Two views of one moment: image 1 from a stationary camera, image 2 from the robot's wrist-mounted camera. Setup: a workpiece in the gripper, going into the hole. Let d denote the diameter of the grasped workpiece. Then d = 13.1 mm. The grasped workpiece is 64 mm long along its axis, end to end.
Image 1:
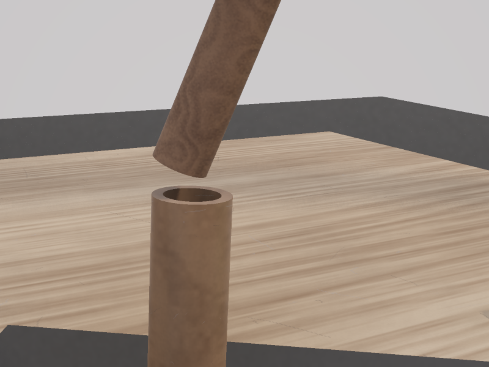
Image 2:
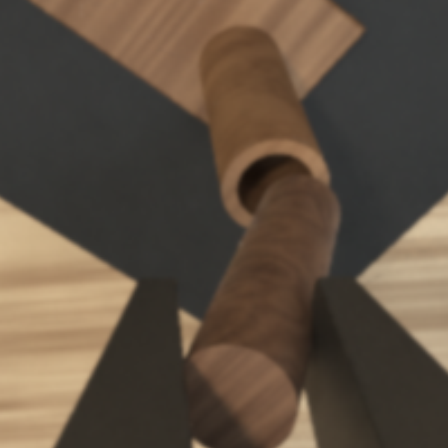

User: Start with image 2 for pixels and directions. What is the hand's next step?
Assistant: Swing the workpiece's tail end 11° right and 17° away from the camera, pivoting on its tip. Shift the workpiece 2.6 mm left and 1.7 mm toward the camera. Then slide it straight in.

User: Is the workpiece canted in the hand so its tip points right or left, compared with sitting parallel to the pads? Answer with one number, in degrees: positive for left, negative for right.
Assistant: -16
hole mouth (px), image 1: (192, 194)
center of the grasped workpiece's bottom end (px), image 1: (179, 164)
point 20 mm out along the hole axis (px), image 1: (195, 107)
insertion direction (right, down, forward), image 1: [-0.04, 0.97, 0.22]
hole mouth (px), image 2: (275, 187)
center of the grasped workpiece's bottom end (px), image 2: (299, 212)
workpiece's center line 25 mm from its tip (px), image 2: (280, 266)
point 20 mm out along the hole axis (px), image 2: (294, 252)
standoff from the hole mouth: 7.0 mm
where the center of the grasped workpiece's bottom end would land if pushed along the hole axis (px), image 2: (292, 191)
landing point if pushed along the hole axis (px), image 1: (178, 195)
